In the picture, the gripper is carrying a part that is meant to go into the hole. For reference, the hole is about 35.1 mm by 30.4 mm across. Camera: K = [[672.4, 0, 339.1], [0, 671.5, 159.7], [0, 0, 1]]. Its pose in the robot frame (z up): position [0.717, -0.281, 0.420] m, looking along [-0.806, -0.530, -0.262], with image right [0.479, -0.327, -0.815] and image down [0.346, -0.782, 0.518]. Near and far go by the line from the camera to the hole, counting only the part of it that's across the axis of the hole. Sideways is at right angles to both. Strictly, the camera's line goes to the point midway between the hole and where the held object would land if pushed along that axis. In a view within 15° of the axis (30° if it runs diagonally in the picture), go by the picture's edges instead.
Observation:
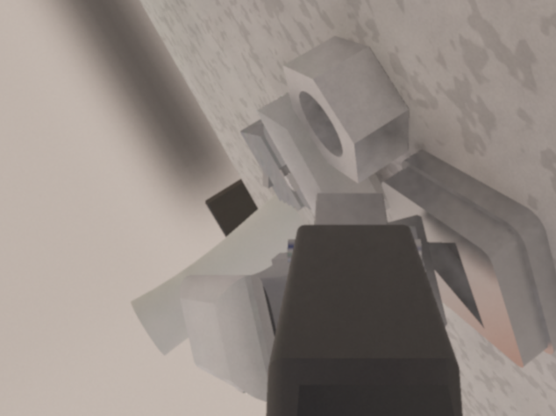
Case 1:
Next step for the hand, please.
Tilt the part's rear end 15° toward the bottom of the picture and 16° to the far side, pivoting on its leading end. Twist it 29° clockwise, as seen from its rear end. Shift the part 5.5 mm toward the bottom of the picture and 1.9 mm to the near side. Then slide it straight in.

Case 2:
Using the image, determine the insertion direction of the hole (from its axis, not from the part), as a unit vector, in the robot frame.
[0.00, 0.00, -1.00]

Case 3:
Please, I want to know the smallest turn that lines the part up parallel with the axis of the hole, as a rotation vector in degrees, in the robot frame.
[22, 0, 0]

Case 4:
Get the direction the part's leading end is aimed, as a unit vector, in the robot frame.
[0.00, -0.38, -0.92]

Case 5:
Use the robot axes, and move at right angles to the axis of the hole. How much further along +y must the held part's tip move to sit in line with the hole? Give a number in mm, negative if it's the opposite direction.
-2.5

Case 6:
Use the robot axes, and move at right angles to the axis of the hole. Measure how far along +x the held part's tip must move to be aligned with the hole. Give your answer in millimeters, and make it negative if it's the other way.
5.3
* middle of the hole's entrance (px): [448, 271]
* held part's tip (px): [417, 269]
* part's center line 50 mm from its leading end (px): [260, 318]
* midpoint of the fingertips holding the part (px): [349, 280]
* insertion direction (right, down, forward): [0.81, -0.52, 0.26]
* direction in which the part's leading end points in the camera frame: [0.88, -0.18, 0.44]
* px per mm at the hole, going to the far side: 1.0
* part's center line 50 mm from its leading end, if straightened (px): [275, 371]
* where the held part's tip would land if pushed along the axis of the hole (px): [436, 256]
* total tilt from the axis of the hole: 22°
